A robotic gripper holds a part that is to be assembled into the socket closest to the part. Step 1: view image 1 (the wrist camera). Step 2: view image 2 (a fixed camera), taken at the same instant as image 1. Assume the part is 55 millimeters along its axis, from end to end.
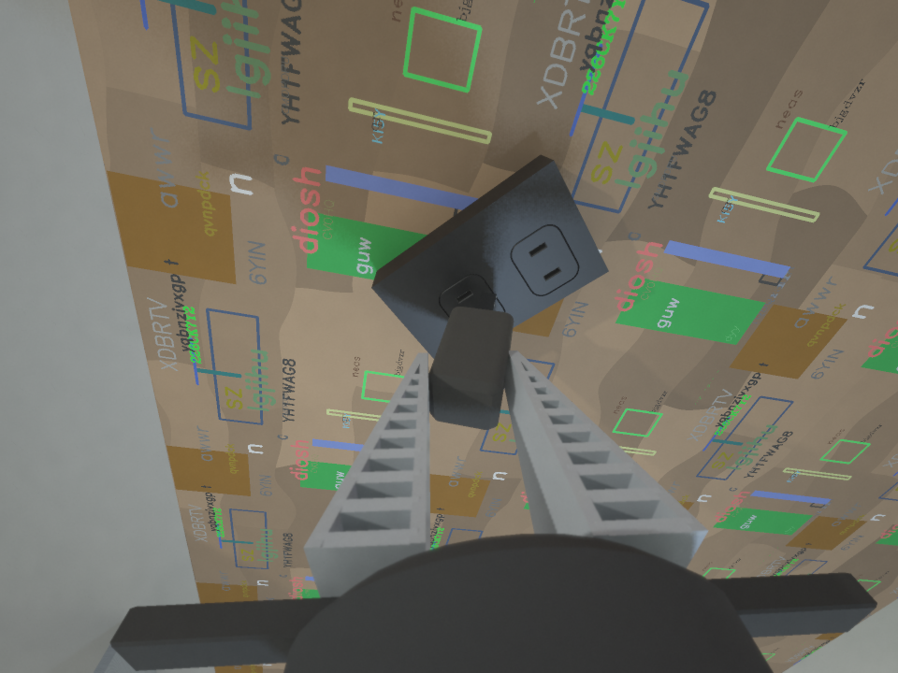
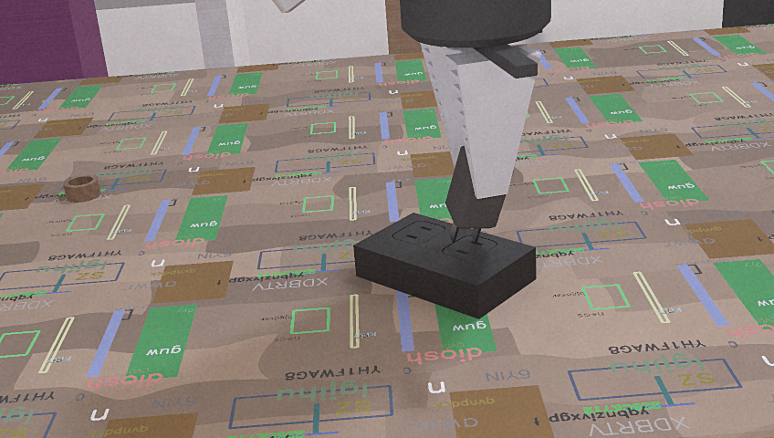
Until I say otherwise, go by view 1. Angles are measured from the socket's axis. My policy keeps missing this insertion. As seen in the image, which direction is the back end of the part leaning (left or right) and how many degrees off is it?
Left, 18 degrees
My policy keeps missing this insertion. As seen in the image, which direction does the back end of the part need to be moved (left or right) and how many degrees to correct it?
Right, 18 degrees
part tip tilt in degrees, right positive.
18
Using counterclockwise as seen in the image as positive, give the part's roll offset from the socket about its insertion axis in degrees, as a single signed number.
-35
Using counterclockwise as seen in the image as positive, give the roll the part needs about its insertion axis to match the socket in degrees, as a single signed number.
35
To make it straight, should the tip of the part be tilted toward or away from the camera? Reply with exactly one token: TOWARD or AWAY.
AWAY
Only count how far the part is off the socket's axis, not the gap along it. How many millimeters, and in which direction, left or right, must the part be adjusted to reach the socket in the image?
6.6 mm, left
